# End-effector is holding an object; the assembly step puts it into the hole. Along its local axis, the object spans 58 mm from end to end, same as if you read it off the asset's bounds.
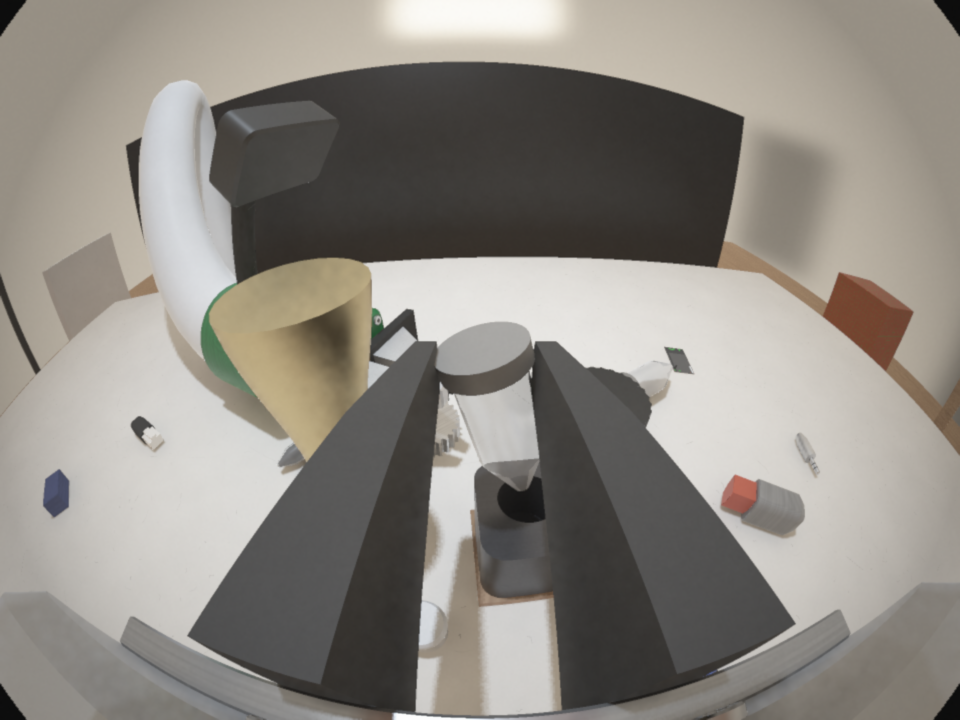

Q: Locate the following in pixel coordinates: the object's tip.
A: (521, 484)
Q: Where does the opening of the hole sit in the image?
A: (527, 497)
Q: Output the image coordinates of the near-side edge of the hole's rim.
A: (524, 522)
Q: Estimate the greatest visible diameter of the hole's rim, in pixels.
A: 61 px
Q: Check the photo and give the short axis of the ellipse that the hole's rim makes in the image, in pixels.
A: 47 px
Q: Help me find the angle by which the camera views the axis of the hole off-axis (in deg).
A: 38°
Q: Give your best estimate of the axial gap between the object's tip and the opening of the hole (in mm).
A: 9.0 mm
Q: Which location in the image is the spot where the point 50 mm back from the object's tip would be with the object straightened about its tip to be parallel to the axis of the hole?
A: (534, 365)
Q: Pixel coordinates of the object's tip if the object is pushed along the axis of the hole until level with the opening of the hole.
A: (519, 499)
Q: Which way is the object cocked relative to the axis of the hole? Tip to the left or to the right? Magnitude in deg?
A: right, 14°
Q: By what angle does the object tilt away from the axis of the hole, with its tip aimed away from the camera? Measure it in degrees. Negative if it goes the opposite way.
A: 3
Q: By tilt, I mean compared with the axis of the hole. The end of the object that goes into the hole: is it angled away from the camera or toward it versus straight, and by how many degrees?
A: Away from the camera, 3°
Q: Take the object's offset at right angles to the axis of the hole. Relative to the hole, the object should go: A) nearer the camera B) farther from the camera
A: B
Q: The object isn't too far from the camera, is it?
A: No, it isn't.
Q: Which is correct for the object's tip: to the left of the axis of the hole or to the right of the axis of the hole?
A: left
